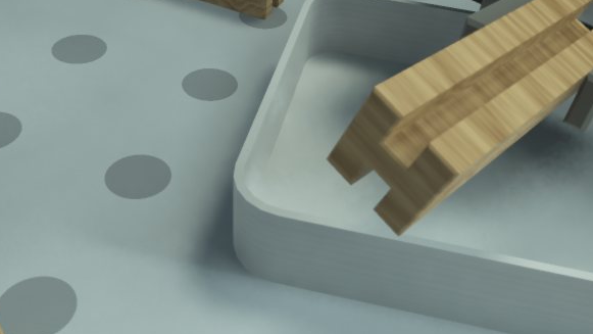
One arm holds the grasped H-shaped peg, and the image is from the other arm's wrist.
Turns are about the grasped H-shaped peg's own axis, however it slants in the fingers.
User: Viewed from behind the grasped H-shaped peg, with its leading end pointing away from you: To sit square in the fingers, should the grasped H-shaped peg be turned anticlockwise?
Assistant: no
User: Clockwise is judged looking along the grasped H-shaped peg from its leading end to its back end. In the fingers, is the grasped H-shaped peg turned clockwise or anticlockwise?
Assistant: clockwise
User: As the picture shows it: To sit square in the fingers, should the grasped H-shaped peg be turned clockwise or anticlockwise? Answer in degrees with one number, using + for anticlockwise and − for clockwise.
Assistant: +19
